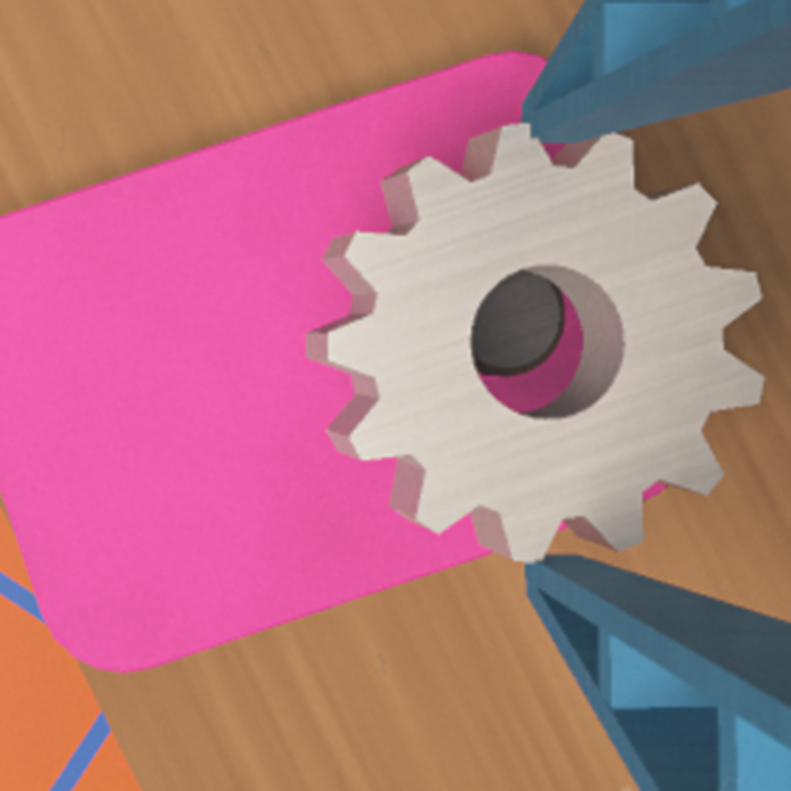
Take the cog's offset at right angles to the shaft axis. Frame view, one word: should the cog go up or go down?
up
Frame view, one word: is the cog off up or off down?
down
